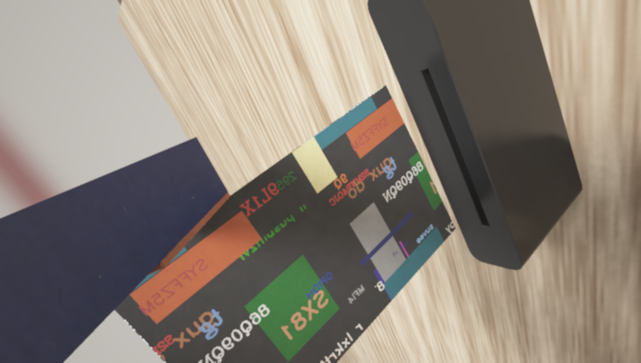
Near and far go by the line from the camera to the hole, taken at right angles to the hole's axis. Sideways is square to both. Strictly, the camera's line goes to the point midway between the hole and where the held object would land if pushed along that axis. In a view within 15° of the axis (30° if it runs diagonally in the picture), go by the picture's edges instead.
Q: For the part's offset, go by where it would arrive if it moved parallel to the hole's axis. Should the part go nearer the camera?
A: Yes

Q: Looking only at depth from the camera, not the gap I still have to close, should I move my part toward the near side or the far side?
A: Toward the near side.

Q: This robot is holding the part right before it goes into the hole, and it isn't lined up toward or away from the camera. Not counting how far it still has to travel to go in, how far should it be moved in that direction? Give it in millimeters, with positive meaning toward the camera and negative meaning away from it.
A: +4 mm

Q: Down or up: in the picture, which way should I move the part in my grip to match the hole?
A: down

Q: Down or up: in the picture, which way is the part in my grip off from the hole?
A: up

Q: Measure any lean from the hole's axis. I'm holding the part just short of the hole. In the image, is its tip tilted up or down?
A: Up

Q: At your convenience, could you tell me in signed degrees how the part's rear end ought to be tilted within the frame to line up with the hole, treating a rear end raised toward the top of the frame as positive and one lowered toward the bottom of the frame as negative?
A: +2.7°

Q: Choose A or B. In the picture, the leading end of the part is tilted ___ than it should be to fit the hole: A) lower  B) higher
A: B
